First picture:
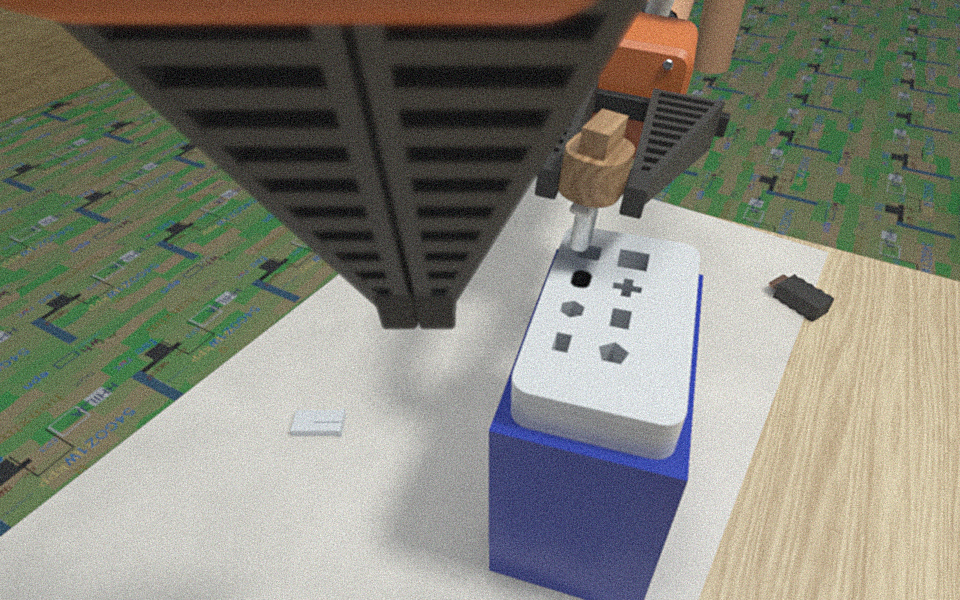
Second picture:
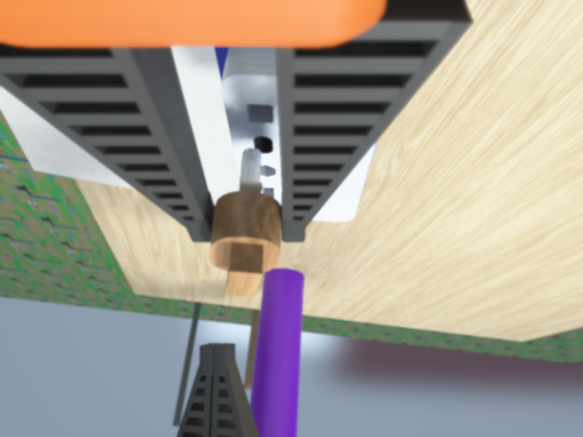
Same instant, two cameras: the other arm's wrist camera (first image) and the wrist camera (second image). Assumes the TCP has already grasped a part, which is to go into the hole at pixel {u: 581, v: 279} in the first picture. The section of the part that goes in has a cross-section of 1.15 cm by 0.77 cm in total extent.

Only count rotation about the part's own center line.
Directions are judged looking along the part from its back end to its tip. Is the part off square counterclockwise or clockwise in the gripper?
clockwise

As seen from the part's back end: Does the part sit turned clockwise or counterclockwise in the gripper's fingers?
clockwise

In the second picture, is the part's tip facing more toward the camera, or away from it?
away

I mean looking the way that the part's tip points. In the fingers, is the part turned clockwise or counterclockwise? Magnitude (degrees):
11 degrees clockwise

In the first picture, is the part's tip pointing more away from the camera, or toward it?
away
